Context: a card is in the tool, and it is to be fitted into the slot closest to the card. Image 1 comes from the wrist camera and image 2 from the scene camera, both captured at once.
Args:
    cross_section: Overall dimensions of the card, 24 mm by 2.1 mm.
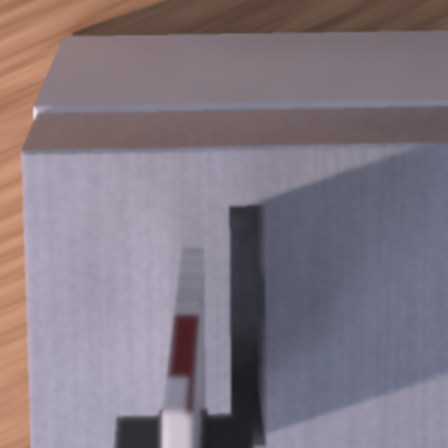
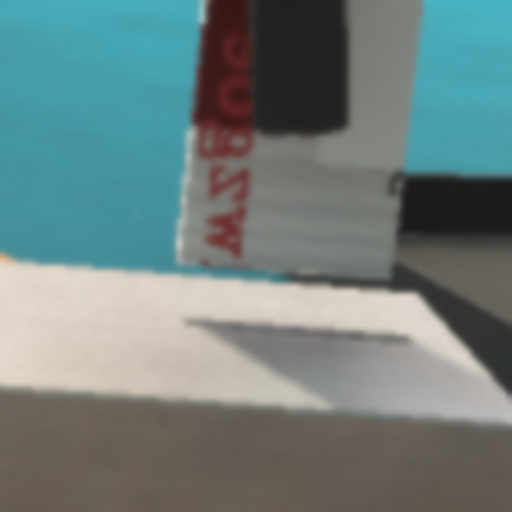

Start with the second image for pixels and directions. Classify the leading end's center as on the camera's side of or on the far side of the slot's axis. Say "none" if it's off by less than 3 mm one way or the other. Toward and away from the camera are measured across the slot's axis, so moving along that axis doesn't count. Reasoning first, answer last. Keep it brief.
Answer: The second image: leading end at (283, 271), slot at (298, 330)
The first image: leading end at (194, 366), slot at (247, 327)
Let g be the gap along the axis, d the offset away from the second image's camera, and s the offset to the right in the second image
s ≈ -2.5 mm
In the second image it looks 6.4 mm out along the axis: 0.97 g + 0.24 d = 6.4
In the first image it looks -5.6 mm across the axis (right is positive): -0.94 d + 0.33 s = -5.6
Solving: g = 5.3 mm, d = 5.1 mm
Answer: far side
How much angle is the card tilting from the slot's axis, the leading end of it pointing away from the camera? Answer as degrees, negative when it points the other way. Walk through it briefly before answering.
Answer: If it were straight, the card would be seen about 77° from end-on
It's seen about 80° from end-on
Its rear end leans 80 - 77 = 3° away from the camera, so its leading end points towards the camera
Answer: -3
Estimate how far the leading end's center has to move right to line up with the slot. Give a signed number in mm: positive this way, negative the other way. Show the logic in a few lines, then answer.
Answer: Leading end at (283, 271), slot at (298, 330)
Gap along the axis ≈ 5.3 mm
Pushed straight in, it lands at (277, 316)
Its miss has a component of 22.9 px left
Scale that way ≈ 9.05 px/mm
Offset = 22.9 / 9.05 = 2.5 mm
Answer: +2.5
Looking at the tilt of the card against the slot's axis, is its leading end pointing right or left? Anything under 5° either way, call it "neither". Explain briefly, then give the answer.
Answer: Leading end at (283, 271)
10 mm back along its center line: (293, 182)
If it were straight, that would be at (294, 183)
The difference has a component of 1.3 px left
At about 9.07 px/mm, that's 1.3 / 9.07 = 0.1 mm
Its rear end leans asin(0.1 / 10) = 1° that way, so its leading end points right
Answer: neither
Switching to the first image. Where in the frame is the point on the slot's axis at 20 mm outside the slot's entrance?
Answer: (261, 427)
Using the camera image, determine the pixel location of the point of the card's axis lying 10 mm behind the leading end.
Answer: (190, 417)
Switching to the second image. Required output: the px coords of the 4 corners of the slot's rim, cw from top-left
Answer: (182, 317), (407, 334), (415, 343), (187, 326)
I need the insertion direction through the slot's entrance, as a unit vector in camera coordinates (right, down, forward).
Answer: [-0.10, 0.97, 0.23]
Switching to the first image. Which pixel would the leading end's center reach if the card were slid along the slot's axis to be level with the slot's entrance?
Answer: (193, 342)
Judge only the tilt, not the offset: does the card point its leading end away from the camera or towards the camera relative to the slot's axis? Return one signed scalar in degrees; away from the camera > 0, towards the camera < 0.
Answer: 0
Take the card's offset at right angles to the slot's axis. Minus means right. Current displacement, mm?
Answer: 5.6 mm
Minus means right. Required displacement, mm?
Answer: -5.6 mm
